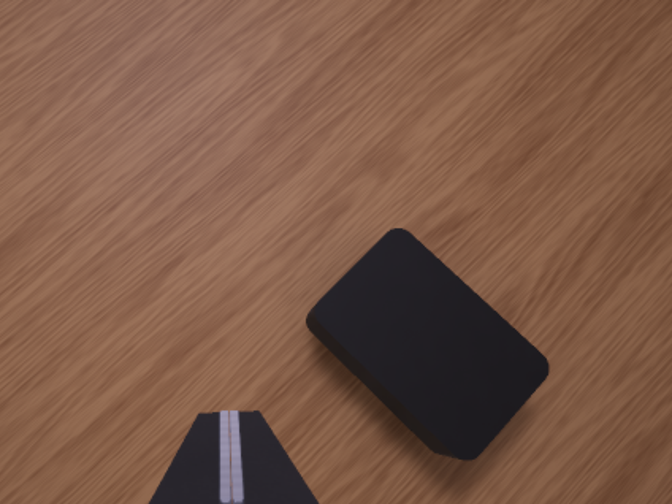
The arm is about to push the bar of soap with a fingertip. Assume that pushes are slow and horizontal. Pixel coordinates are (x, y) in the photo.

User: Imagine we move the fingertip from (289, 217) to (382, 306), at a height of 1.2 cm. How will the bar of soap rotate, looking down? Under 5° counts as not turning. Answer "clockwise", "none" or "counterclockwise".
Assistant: none
